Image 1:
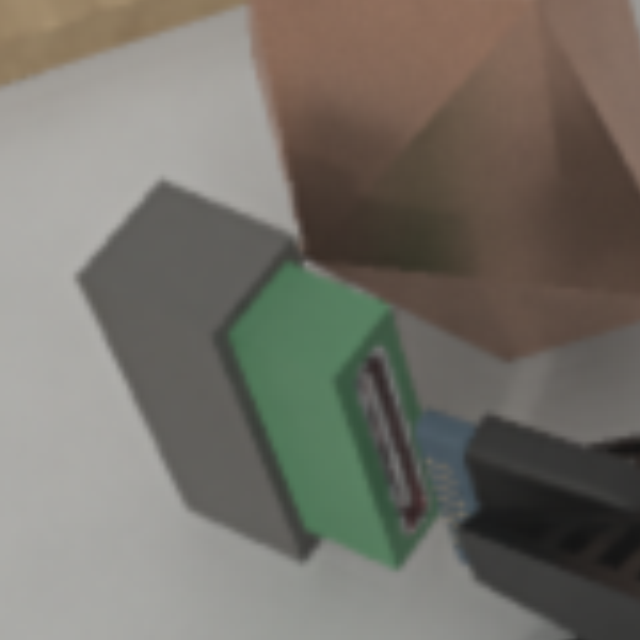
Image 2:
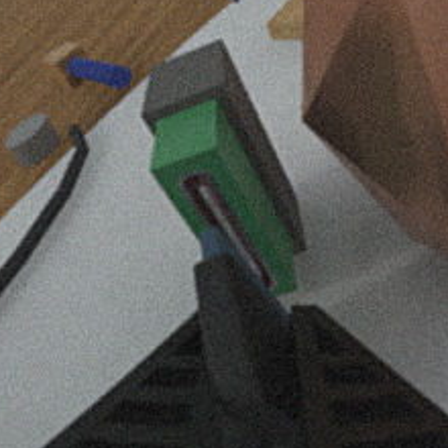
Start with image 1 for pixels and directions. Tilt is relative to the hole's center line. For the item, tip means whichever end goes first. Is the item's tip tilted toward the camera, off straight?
Yes.

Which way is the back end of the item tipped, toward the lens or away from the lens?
Away from the lens

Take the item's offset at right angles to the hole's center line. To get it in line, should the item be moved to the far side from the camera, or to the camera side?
To the camera side, 6 mm.

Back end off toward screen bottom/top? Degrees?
Toward screen top, 5°

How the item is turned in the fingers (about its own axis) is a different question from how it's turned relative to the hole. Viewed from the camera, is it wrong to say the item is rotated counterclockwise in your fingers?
No

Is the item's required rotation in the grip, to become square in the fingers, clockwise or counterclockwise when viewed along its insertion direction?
Clockwise

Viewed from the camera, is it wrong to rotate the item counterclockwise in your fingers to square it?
Yes

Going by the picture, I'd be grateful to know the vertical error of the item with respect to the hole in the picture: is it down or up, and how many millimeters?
Down, 2 mm

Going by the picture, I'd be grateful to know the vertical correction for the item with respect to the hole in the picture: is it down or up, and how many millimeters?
Up, 2 mm

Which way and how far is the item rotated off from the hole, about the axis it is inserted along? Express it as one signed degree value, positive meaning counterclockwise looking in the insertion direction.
+3°

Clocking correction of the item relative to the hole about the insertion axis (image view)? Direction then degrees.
CW 3 deg
